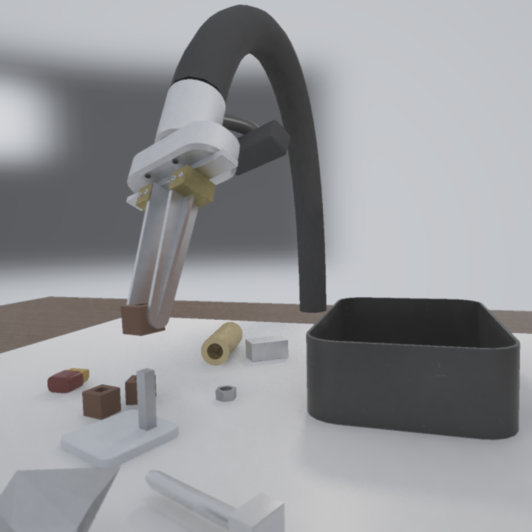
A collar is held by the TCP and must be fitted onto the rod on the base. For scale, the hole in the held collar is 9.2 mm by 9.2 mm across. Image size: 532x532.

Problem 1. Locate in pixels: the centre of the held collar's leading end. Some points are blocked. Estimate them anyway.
(144, 332)
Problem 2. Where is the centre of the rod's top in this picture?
(145, 370)
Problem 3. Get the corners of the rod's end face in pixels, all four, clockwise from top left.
(136, 371), (146, 368), (154, 370), (144, 373)
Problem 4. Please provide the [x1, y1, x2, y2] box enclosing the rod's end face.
[136, 368, 154, 373]
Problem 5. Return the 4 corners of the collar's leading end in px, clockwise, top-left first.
(121, 334), (146, 328), (166, 330), (141, 336)
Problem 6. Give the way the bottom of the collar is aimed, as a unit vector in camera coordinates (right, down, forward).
[0.06, 1.00, 0.04]
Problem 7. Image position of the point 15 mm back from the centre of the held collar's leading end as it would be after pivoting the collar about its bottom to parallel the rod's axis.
(143, 310)
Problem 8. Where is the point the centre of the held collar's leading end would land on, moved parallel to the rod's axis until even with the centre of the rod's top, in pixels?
(145, 371)
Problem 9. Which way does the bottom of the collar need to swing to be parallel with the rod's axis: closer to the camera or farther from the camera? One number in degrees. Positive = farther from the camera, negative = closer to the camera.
2.2
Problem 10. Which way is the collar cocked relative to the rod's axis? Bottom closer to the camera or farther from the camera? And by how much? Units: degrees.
Closer, 2.2°
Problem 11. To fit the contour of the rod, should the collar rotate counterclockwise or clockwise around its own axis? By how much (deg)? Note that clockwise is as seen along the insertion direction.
Clockwise, 0.2°
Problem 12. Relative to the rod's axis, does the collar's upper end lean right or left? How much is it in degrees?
Left, 1.8°
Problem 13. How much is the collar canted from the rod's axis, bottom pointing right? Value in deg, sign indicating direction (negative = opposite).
1.8
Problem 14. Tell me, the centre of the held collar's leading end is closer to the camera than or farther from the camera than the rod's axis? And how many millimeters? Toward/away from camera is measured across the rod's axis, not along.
Can't tell exactly from this view: somewhere between 9.0 mm closer and 2.0 mm farther. I'd look again from closer, or from another side.
